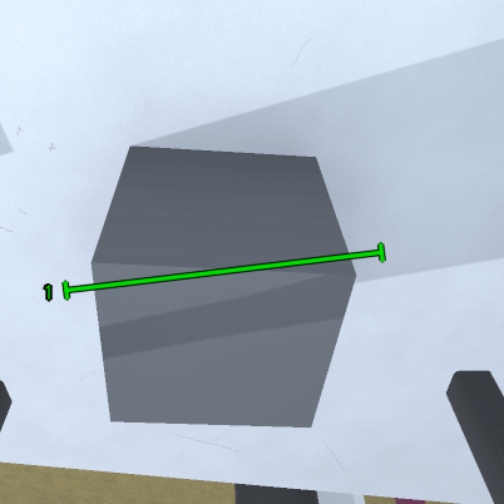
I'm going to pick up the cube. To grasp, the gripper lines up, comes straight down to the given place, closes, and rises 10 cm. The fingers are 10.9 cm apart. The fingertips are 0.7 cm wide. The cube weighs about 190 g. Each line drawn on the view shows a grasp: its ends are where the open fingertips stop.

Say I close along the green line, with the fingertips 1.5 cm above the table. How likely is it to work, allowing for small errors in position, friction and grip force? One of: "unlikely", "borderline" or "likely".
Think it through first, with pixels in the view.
Open fingertips: (66, 290) and (381, 252)
Way in: clear.
The fingers overlap it by 4.5 cm from their tips.
Width at the pads: 6.1 cm
Once gripped, the pads press on it about 10° from head-on.
Weight: about 190 g
Center of mass: (218, 283), 0.8 cm horizontally from the middle of where it's gripped
The pads can hold that.
Answer: likely
